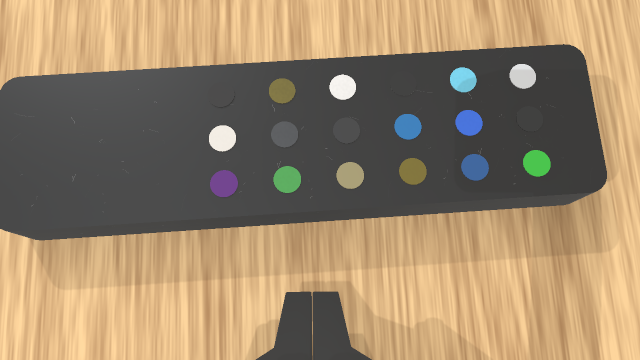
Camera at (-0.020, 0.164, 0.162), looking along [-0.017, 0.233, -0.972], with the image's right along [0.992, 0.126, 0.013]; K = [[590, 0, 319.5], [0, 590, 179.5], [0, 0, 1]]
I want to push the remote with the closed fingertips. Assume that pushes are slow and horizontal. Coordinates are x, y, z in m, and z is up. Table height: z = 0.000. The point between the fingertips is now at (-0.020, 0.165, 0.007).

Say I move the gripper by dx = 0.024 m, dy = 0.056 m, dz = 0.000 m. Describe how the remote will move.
It slides, and turns counterclockwise by about 20° (seen from above).

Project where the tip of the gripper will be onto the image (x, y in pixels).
(425, 124)

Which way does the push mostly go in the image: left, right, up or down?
up

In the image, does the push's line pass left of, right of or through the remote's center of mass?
Right of it

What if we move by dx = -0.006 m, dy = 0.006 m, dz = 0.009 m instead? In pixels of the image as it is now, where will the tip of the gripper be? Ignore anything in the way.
(292, 291)

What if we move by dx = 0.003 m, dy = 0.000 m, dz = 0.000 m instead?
(324, 321)

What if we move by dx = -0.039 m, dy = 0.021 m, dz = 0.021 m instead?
(155, 203)

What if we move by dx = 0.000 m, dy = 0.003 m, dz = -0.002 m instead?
(313, 309)
